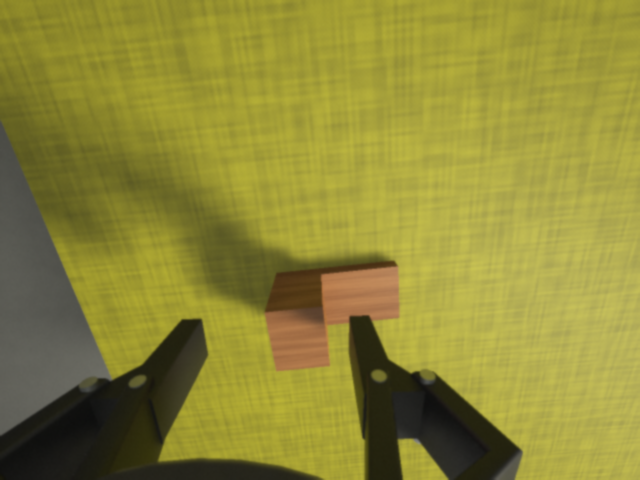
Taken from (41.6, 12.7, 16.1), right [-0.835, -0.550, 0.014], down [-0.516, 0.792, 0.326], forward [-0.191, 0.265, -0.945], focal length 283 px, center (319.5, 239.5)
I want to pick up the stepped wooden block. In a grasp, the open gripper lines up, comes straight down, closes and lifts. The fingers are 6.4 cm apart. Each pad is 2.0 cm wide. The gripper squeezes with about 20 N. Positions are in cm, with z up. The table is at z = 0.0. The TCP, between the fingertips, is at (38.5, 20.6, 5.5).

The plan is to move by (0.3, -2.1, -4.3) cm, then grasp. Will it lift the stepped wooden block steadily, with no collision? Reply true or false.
false

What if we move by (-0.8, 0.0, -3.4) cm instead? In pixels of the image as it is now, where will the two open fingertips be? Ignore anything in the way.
(241, 305) and (354, 303)
